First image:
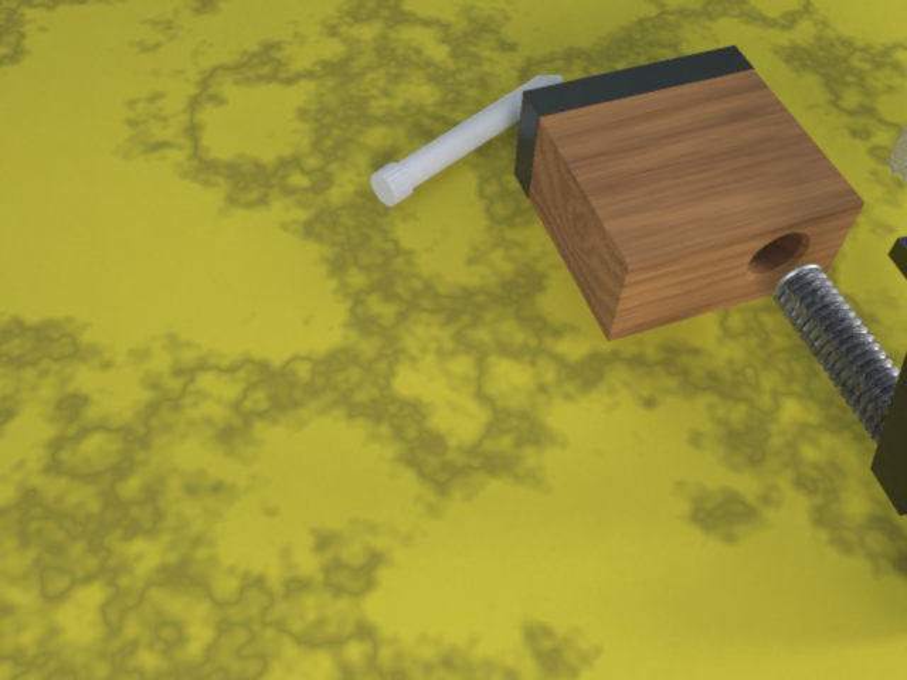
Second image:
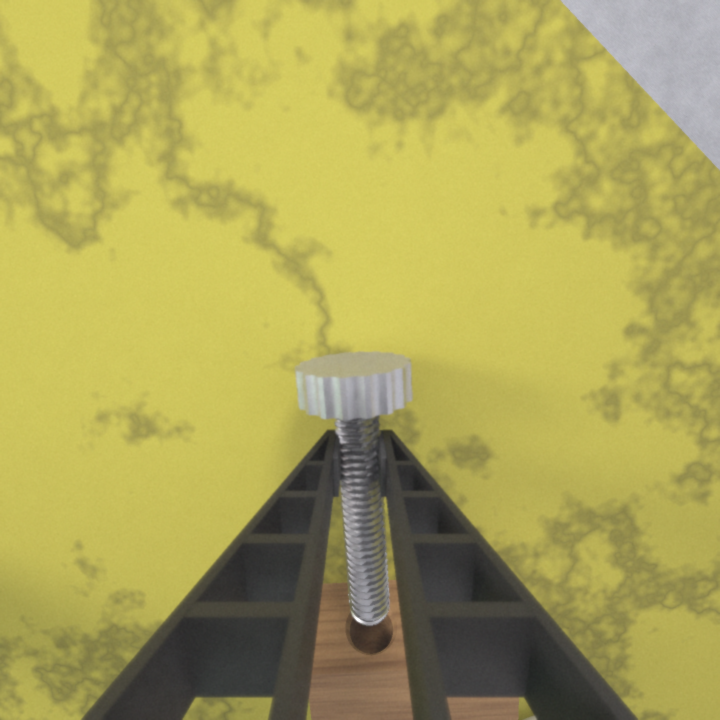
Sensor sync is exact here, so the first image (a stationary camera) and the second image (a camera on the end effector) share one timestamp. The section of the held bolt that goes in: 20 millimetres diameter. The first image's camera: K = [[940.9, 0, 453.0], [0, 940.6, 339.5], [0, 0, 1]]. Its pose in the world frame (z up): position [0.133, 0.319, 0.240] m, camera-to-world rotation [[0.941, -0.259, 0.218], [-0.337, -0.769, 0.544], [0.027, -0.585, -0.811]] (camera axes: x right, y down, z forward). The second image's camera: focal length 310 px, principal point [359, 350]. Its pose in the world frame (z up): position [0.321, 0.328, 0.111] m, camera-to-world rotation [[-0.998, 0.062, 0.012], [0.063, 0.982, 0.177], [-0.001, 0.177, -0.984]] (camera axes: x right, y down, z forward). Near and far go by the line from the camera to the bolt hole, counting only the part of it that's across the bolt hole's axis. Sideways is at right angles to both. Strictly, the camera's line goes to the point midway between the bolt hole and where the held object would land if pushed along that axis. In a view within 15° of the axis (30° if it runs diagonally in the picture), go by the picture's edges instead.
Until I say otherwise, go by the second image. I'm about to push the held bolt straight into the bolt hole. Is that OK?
Yes. It's lined up and straight, so slide it straight in.
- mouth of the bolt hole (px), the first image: [777, 257]
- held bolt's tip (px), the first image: [795, 281]
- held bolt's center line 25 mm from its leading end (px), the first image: [835, 335]
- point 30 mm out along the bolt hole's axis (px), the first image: [823, 320]
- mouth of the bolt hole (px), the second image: [371, 625]
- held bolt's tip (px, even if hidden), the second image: [369, 605]
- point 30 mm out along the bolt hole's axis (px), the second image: [367, 573]
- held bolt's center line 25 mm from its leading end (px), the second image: [366, 561]
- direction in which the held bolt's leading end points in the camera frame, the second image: [0.06, 0.98, 0.18]
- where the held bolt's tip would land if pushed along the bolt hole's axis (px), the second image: [371, 626]
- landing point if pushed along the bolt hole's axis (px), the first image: [777, 256]
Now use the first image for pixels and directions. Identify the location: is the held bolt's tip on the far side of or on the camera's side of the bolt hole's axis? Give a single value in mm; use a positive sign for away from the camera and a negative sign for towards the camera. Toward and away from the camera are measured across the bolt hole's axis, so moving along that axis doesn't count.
-0.2
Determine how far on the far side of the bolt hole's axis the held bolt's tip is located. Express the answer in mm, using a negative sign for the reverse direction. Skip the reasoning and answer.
-0.2
